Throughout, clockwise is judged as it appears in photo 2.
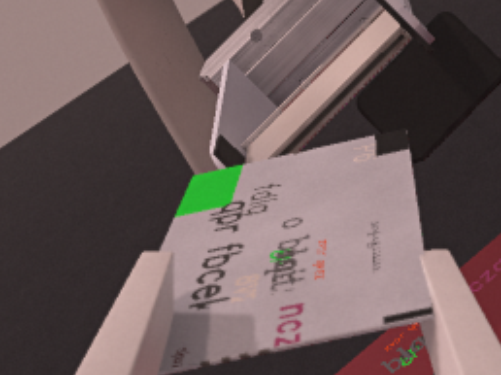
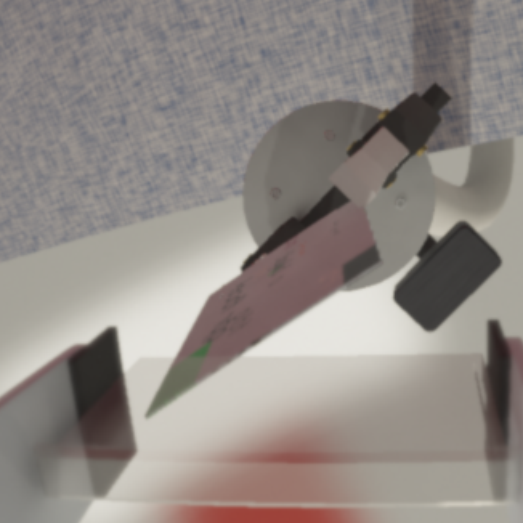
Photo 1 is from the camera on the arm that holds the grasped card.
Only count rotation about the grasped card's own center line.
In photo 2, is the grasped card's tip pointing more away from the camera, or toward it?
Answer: toward
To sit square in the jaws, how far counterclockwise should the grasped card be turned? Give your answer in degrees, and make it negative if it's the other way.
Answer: 14
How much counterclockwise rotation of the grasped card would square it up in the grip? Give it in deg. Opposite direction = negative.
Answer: 14
